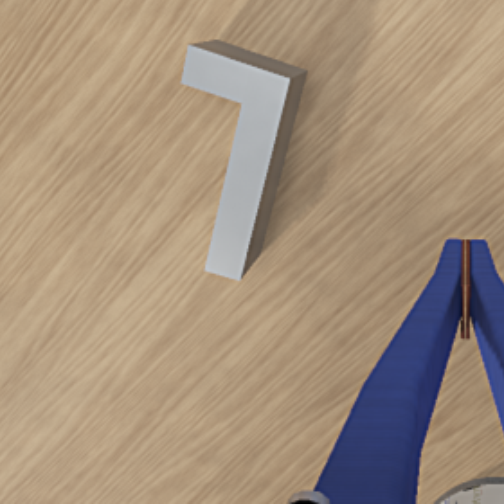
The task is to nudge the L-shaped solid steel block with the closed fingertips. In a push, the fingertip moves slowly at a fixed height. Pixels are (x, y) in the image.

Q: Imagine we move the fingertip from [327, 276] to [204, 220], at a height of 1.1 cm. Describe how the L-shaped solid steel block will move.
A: It slides, and turns clockwise by about 30° (seen from above).
